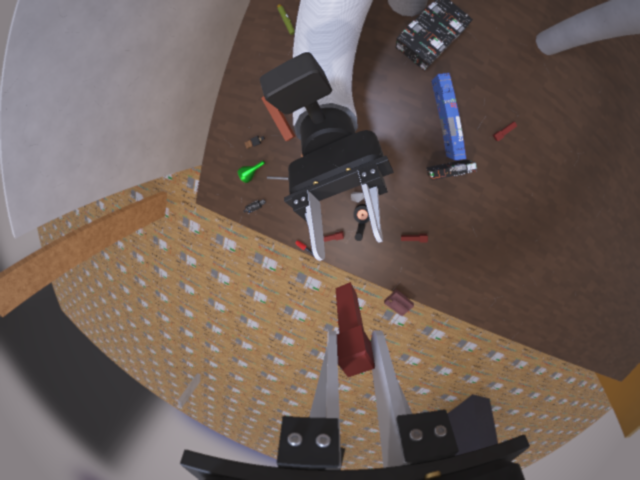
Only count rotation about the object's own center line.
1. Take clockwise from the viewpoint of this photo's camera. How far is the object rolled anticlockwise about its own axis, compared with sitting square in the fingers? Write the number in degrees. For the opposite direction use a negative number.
28

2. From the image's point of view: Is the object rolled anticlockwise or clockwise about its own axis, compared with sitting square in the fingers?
Anticlockwise

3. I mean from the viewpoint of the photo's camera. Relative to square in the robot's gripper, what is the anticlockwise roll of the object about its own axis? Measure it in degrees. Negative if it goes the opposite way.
28

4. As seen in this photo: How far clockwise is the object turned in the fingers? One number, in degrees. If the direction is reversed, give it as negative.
-28
